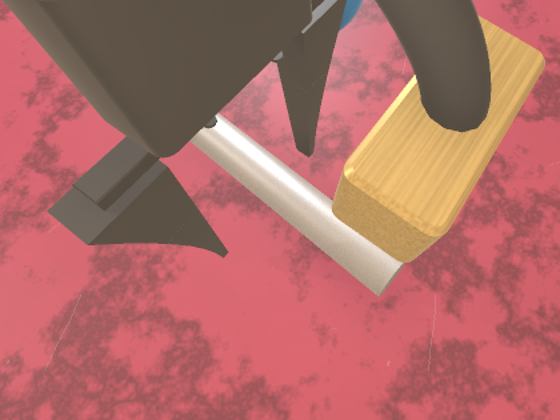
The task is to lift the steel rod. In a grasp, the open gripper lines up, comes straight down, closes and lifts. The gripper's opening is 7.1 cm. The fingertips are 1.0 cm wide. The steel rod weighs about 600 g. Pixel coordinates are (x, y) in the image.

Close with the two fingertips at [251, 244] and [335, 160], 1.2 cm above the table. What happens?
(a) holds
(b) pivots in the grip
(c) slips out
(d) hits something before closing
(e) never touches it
a
